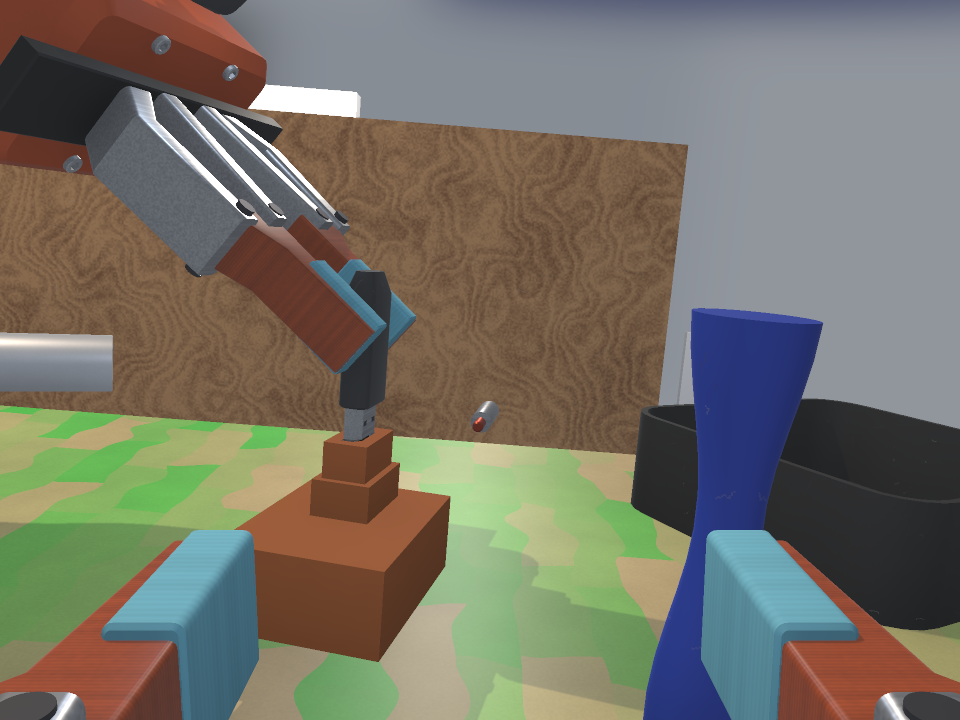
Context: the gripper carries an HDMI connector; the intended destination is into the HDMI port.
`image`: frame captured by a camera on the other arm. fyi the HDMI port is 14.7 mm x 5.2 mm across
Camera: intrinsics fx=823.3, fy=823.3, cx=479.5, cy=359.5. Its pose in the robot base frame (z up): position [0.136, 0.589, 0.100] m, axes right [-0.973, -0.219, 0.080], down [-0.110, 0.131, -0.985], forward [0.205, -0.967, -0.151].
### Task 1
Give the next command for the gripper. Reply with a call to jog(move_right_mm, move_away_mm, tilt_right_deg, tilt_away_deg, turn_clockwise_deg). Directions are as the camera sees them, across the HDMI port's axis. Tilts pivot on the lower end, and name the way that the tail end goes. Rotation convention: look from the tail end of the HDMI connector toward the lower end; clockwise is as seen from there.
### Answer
jog(-0.1, 0.0, 0, 0, 0)
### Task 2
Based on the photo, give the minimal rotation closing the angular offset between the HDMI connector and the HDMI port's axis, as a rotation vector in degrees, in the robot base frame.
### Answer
[0, 0, 0]
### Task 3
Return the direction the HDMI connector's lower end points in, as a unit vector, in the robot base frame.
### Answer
[0.00, 0.00, -1.00]
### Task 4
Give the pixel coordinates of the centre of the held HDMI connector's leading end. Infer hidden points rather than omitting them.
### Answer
[360, 435]
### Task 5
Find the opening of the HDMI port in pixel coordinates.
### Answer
[359, 435]
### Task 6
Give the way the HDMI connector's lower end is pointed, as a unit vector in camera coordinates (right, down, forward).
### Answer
[-0.08, 0.98, 0.15]
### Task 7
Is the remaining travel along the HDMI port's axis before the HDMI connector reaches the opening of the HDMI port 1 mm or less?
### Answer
Yes
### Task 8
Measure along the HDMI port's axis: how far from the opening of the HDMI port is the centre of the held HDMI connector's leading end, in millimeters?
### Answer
0.2 mm
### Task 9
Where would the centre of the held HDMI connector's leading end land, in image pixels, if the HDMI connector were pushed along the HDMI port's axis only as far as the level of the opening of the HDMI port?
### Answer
[360, 435]
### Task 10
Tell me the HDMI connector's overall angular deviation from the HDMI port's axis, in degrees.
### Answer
0 degrees
